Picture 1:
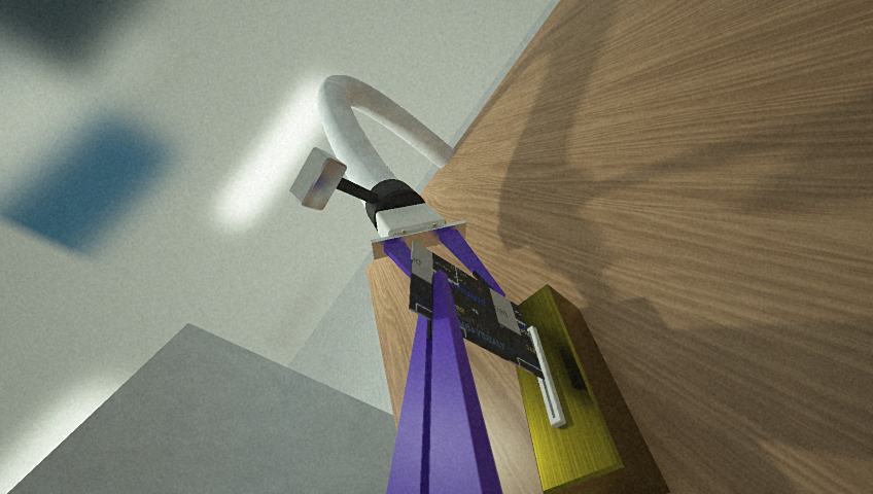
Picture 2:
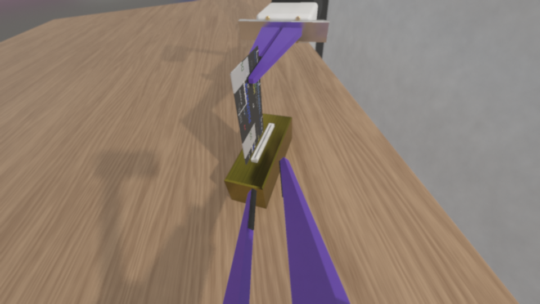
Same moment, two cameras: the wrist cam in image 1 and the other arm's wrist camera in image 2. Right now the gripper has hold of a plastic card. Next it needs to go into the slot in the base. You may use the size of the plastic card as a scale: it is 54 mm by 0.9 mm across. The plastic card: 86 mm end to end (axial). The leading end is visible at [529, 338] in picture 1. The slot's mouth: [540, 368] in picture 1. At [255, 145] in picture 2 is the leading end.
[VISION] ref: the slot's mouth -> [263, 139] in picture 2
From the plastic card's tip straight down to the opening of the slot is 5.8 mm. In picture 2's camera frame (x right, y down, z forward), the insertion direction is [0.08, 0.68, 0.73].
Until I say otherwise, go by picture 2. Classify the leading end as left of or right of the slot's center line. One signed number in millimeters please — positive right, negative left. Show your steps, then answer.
Leading end at [255, 145], slot at [263, 139]
Gap along the axis ≈ 5.8 mm
Pushed straight in, it lands at [256, 149]
Its miss has a component of 8.8 px left
Scale that way ≈ 0.94 px/mm
Offset = 8.8 / 0.94 = 9.4 mm
Answer: -9.4
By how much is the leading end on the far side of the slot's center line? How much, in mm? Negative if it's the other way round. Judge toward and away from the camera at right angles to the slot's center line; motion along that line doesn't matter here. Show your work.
Picture 2: leading end at [255, 145], slot at [263, 139]
Picture 1: leading end at [529, 338], slot at [540, 368]
Let g be the gap along the axis, d the offset away from picture 2's camera, and s the offset to the right in picture 2
s ≈ -9.4 mm
In picture 2 it looks -5.0 mm out along the axis: 0.74 g + 0.67 d + 0.02 s = -5.0
In picture 1 it looks 12.4 mm out along the axis: 0.7 g - 0.7 d + 0.13 s = 12.4
Solving: g = 5.8 mm, d = -13.6 mm
Answer: -13.6
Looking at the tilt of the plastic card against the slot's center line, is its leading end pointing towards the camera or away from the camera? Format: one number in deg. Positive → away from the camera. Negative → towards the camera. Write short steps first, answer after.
Leading end at [255, 145]
50 mm back along its center line: [250, 102]
If it were straight, that would be at [247, 103]
The difference has a component of 0.8 px away from the camera
At about 0.64 px/mm, that's 0.8 / 0.64 = 1.2 mm
Its tail end leans asin(1.2 / 50) = 1° that way, so its leading end points towards the camera
Answer: -1
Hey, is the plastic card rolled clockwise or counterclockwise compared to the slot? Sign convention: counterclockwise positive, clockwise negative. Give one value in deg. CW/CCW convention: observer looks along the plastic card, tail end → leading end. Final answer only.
2
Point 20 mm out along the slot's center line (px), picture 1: [515, 353]
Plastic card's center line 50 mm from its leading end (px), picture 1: [466, 301]
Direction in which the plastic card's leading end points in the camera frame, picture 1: [0.79, 0.50, 0.36]
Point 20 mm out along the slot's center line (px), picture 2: [261, 125]
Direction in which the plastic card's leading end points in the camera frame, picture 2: [0.04, 0.70, 0.71]
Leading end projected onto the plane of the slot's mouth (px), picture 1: [536, 342]
